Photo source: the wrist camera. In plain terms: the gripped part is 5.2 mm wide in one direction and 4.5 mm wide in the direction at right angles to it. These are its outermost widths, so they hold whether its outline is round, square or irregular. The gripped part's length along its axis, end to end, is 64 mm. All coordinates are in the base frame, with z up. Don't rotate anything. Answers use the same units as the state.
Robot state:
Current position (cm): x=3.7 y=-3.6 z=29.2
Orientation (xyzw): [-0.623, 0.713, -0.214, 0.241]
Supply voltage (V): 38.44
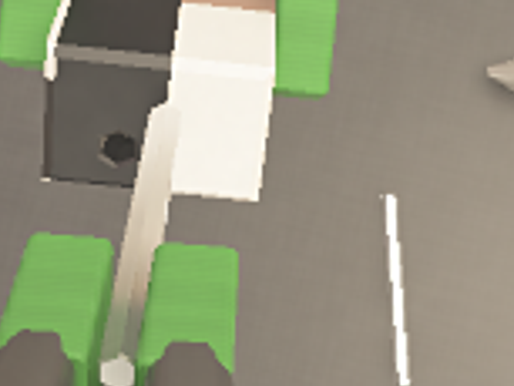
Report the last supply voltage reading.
38.44 V
